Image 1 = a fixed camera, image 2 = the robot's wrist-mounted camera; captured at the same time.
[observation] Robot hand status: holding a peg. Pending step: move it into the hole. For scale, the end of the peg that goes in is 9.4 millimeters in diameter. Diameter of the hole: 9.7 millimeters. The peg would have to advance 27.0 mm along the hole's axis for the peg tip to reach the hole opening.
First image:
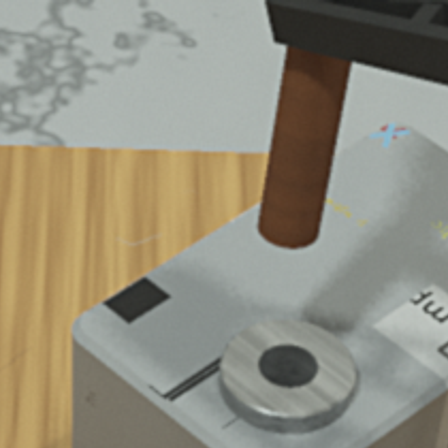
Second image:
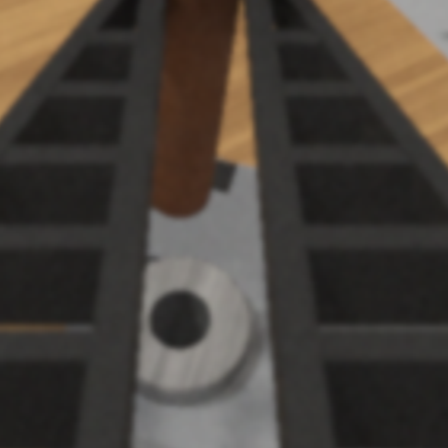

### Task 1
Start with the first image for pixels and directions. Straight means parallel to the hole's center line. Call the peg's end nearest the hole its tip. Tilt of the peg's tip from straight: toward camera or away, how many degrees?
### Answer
Toward, 5°

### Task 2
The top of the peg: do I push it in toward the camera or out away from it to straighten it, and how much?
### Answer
In toward the camera, 5 degrees

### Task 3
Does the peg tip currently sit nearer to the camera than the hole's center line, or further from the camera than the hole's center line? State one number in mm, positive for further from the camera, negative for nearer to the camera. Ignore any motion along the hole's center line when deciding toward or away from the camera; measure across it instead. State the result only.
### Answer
+1.1

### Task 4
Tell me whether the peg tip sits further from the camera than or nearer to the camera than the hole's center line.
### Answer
further

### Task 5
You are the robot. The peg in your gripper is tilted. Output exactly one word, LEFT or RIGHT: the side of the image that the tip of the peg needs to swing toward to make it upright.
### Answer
RIGHT

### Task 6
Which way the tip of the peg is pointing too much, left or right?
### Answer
It points too much to the left.
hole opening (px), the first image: (288,365)
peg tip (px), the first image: (288,229)
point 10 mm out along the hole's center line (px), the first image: (294,319)
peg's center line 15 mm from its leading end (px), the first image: (303,144)
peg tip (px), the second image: (178,189)
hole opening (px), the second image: (180,319)
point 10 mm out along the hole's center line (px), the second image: (179,279)
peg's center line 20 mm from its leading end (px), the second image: (190,94)
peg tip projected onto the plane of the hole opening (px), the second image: (180,302)
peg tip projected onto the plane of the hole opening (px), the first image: (273,359)

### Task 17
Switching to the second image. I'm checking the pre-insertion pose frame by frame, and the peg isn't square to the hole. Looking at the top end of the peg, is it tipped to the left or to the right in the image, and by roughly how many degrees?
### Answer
To the right, about 6°

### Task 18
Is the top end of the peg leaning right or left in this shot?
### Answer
Right.
